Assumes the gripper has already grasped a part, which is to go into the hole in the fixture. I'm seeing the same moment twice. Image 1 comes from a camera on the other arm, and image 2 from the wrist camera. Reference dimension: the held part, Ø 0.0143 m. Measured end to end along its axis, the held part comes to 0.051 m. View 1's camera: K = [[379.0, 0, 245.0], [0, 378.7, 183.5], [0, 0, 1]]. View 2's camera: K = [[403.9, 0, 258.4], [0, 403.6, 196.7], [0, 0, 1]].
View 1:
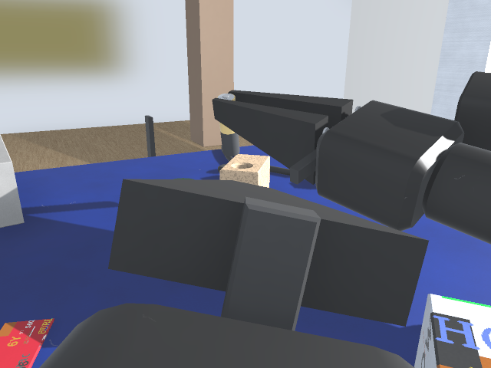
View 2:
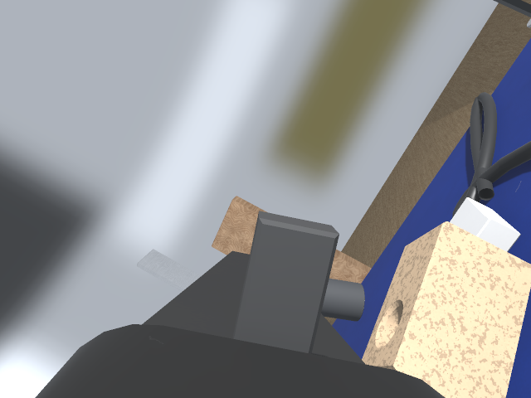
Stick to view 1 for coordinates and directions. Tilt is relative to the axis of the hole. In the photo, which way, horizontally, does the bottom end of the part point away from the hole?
Right

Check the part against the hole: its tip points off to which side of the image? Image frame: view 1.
Right

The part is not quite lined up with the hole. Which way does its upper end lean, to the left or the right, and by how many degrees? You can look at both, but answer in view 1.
To the left, 4°

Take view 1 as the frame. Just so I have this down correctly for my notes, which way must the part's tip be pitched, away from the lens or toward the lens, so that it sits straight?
Toward

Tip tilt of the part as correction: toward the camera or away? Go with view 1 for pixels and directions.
As correction, the tip should be tilted 20° toward the camera.

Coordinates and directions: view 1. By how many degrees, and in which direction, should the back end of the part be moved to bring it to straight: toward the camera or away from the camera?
20°, away from the camera

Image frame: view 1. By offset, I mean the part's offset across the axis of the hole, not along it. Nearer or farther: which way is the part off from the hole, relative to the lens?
Farther

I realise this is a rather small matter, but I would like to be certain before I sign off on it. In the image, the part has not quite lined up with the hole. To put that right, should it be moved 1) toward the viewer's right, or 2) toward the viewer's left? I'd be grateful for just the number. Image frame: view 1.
1

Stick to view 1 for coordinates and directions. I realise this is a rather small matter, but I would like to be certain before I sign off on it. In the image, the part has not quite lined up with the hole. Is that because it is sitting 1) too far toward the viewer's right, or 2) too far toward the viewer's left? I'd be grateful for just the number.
2
